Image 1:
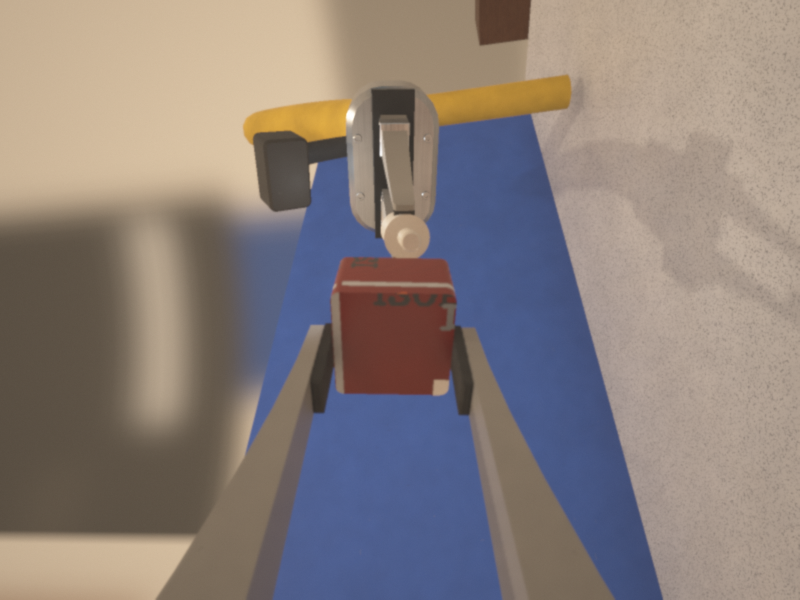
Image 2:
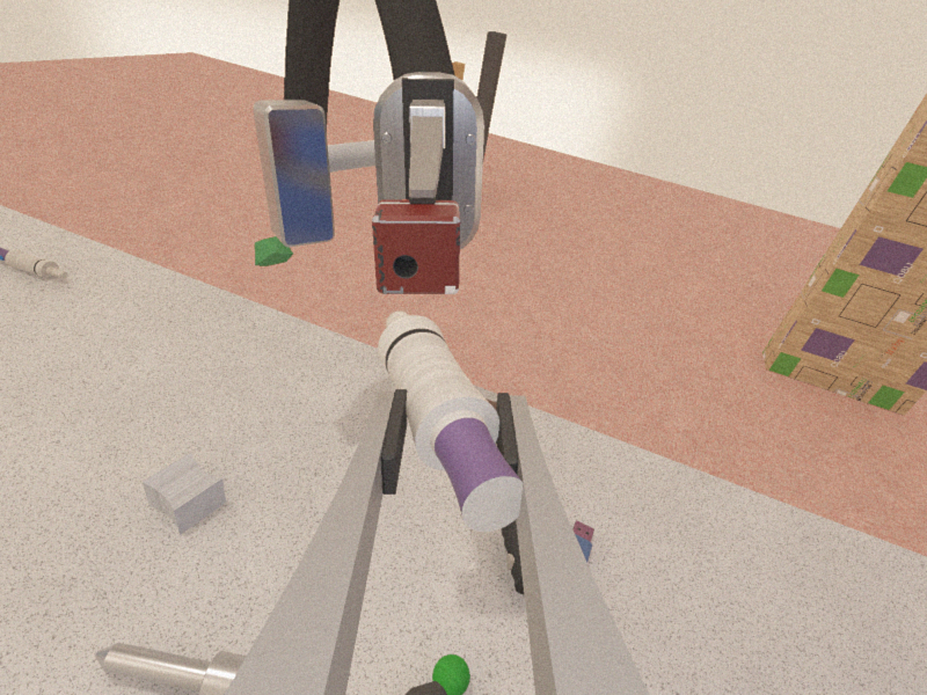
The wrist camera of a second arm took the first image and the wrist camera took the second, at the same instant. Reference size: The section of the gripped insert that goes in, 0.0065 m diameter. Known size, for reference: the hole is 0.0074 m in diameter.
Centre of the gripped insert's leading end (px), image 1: (411, 242)
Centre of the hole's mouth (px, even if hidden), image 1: (405, 291)
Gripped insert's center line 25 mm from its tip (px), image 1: (404, 235)
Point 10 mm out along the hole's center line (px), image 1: (405, 273)
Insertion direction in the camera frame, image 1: [0.00, 0.49, -0.87]
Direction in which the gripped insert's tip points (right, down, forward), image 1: [0.07, 0.23, -0.97]
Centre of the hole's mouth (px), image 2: (405, 266)
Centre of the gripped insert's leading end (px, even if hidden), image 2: (397, 321)
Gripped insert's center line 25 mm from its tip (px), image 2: (421, 365)
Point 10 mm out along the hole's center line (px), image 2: (403, 279)
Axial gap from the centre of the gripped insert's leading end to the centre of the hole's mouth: 32.1 mm
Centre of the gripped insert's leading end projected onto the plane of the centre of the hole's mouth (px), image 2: (405, 273)
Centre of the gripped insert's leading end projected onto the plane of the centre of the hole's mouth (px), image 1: (414, 291)
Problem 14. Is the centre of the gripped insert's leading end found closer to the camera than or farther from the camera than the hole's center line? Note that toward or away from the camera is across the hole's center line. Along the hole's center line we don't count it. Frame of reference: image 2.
Farther
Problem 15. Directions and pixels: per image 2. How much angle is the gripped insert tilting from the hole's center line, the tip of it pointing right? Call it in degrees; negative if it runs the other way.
-15
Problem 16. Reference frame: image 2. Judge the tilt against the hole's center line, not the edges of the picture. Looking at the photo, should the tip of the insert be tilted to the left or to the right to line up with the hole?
To the right.
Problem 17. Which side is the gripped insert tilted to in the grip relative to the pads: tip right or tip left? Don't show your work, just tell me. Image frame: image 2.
Left
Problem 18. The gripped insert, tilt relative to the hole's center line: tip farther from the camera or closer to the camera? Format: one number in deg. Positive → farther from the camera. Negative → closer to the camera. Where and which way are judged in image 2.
+7
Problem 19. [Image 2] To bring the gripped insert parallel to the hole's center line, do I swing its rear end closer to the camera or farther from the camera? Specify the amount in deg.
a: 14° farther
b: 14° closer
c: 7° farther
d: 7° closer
c
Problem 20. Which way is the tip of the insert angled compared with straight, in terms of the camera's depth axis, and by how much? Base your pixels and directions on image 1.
Toward the camera, 16°
